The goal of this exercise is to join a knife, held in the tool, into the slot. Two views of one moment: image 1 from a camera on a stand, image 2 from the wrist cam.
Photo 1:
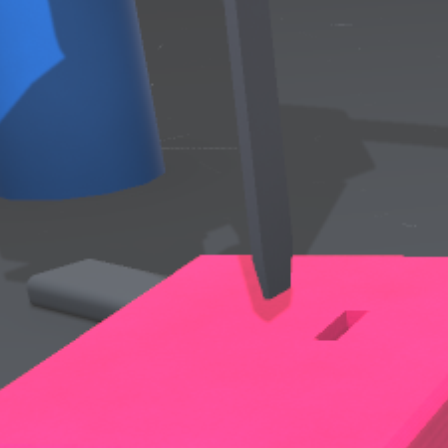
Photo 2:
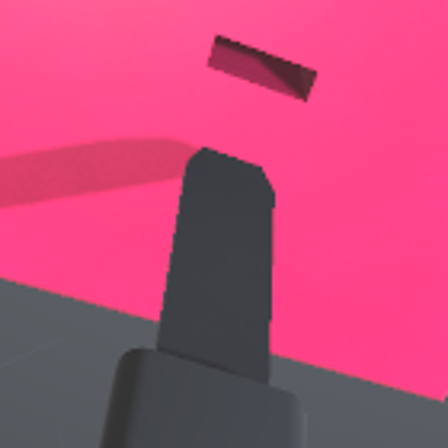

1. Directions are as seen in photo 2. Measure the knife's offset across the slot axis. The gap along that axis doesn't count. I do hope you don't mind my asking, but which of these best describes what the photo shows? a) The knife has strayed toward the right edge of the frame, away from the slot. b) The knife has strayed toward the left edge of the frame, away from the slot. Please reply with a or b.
b
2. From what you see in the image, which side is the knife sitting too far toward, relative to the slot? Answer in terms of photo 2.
The left
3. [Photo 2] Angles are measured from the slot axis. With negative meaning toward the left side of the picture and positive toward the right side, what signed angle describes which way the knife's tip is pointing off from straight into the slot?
+4°
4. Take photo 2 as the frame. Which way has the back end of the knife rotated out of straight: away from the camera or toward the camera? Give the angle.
Toward the camera, 3°
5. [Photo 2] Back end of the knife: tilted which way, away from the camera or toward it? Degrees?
Toward the camera, 3°
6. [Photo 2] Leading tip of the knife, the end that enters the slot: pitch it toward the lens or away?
Toward the lens
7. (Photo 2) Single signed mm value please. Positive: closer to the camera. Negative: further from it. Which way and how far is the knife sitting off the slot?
-10
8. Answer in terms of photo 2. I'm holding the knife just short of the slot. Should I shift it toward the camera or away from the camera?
I should shift it toward the camera.
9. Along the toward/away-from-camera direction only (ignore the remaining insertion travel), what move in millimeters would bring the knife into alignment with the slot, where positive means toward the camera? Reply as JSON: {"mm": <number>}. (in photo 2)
{"mm": 10}
